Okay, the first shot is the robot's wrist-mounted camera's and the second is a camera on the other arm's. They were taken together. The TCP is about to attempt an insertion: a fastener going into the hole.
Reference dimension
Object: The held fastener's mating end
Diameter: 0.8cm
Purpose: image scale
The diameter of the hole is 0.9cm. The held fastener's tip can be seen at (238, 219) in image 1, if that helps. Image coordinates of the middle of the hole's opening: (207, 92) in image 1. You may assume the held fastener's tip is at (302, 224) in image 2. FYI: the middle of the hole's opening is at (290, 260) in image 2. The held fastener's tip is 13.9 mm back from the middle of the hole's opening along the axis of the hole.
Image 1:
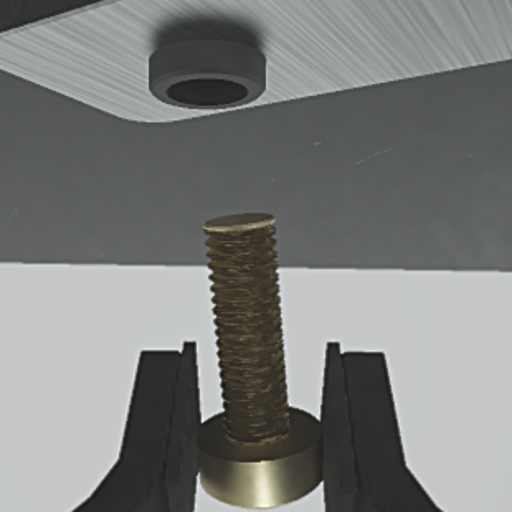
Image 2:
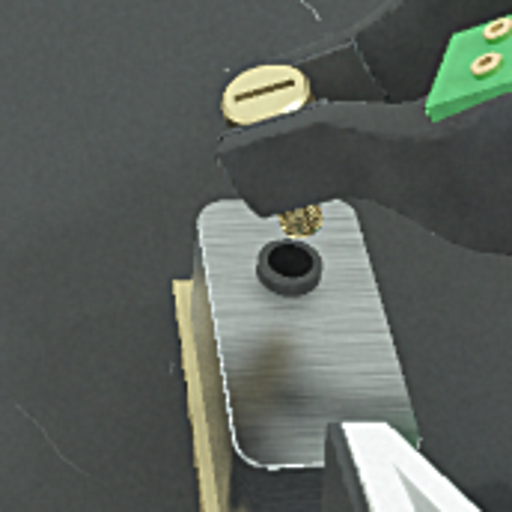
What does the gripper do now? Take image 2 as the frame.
Swing the fastener's tail end 19° right, pivoting on its tip. Move the fastener 1 mm left and 4 mm away from the camera. Then push it straight in.

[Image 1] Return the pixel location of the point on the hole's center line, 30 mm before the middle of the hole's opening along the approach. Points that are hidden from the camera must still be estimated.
(205, 369)

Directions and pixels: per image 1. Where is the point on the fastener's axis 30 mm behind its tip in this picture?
(260, 467)

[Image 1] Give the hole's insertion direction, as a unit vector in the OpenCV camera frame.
[0.00, -1.00, -0.05]

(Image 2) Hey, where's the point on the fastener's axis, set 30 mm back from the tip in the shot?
(266, 97)

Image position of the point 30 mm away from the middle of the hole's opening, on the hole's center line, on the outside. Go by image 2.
(310, 143)

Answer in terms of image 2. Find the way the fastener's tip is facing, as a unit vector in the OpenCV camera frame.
[0.28, 0.70, 0.66]

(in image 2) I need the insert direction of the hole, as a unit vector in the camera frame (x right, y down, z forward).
[-0.05, 0.70, 0.71]

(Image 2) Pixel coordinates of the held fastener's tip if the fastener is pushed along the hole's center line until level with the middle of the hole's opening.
(293, 275)

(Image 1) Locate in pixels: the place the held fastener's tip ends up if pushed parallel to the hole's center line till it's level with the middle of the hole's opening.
(239, 86)

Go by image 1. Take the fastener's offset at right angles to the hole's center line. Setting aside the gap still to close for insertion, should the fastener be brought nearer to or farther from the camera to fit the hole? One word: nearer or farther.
farther

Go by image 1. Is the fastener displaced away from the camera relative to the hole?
No
